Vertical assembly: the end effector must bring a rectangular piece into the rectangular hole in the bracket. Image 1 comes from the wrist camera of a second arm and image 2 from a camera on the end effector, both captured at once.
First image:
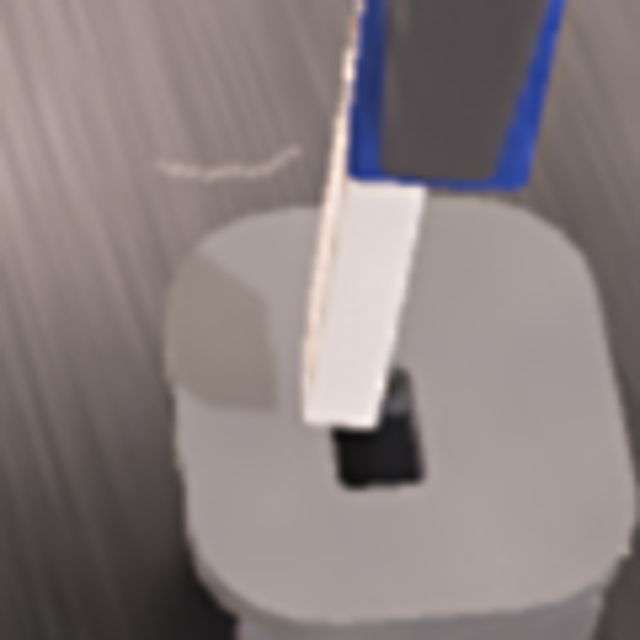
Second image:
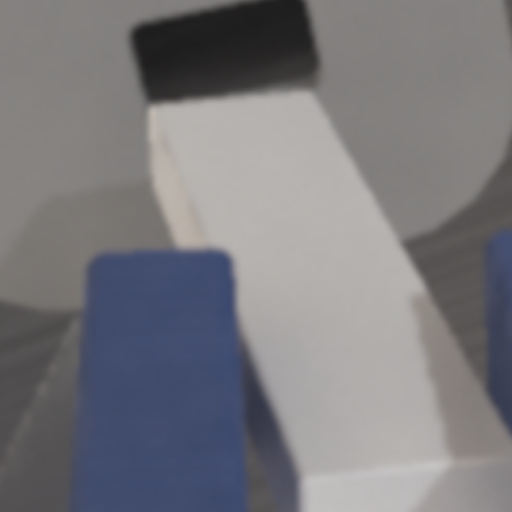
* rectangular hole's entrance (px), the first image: (374, 427)
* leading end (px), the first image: (342, 366)
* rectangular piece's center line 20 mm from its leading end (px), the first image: (373, 194)
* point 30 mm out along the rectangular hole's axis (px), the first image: (420, 125)
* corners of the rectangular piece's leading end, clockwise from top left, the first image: (310, 304), (382, 309), (375, 428), (301, 423)
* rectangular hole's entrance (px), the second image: (225, 56)
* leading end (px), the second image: (233, 139)
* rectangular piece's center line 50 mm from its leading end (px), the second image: (396, 482)
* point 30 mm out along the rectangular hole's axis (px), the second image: (234, 235)
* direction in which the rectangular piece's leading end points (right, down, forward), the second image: [-0.17, -0.35, 0.92]
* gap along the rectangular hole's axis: 6.8 mm
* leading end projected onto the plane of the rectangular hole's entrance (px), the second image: (231, 102)
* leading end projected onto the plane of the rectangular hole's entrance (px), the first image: (334, 426)
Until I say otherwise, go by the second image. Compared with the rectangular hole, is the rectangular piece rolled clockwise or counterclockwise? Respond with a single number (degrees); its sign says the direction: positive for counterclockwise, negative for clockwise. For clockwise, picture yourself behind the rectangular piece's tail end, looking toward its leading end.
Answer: -10
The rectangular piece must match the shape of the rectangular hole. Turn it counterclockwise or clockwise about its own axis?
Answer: counterclockwise
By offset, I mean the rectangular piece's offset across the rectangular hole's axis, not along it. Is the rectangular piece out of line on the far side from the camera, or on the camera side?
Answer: On the far side from the camera, 3.1 mm.
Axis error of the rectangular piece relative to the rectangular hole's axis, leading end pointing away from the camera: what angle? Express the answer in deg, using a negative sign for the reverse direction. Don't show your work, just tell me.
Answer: 1
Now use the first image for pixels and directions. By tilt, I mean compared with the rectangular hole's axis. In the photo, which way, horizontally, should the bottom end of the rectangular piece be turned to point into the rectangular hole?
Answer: Right
